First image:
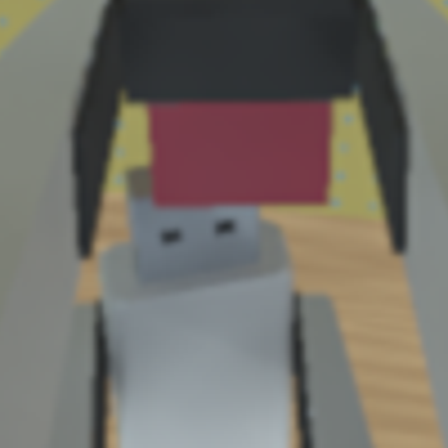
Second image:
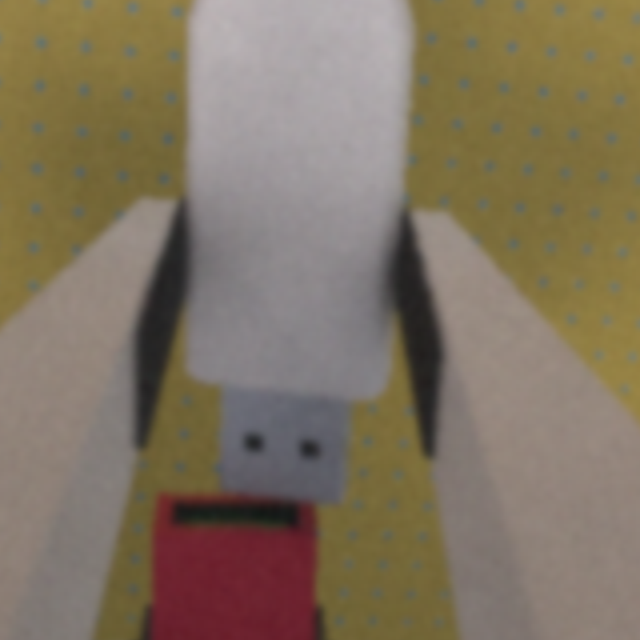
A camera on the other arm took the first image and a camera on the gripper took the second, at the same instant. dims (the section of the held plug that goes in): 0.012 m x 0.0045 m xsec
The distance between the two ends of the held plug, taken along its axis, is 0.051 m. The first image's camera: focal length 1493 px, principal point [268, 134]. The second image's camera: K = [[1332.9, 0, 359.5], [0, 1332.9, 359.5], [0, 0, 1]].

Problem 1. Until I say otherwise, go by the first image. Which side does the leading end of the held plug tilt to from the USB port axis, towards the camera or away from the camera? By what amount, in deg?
0°
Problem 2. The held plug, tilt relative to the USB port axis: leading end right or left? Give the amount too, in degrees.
0°
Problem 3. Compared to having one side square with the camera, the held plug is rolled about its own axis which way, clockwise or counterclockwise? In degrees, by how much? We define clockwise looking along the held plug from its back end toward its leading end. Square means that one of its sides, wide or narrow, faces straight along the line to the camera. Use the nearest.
10° clockwise
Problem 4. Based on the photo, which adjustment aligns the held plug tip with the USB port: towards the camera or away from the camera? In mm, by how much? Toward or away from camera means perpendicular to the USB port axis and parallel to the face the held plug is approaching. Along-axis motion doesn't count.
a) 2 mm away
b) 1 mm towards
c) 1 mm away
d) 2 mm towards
d
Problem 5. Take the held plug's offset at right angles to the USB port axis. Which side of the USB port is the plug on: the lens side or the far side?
the far side
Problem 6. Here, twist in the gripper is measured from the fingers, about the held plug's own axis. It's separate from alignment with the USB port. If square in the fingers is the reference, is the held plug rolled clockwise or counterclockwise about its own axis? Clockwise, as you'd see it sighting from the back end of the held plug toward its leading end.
clockwise
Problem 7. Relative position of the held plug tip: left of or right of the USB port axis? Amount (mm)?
5 mm left
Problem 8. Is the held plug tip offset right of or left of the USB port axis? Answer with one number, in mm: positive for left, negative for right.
5
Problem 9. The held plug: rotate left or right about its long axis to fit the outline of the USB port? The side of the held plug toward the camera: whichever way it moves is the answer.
left
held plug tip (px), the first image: [191, 172]
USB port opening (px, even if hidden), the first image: [241, 174]
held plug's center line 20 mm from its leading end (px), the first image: [197, 310]
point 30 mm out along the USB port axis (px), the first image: [244, 375]
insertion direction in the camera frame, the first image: [0.00, -0.72, -0.69]
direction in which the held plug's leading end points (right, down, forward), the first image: [0.00, -0.72, -0.69]
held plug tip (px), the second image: [284, 489]
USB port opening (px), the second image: [236, 514]
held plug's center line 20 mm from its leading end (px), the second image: [292, 295]
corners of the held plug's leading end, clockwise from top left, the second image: [230, 471], [349, 486], [341, 507], [219, 492]
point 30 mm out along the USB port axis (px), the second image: [243, 213]
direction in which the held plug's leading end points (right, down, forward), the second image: [-0.06, 0.92, 0.38]
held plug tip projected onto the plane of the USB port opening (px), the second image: [284, 504]
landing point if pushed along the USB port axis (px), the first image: [190, 159]
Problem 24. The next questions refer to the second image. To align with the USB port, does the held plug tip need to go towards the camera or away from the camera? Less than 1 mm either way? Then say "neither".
towards
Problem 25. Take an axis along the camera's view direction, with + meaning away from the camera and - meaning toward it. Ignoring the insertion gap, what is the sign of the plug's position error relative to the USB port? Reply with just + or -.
+
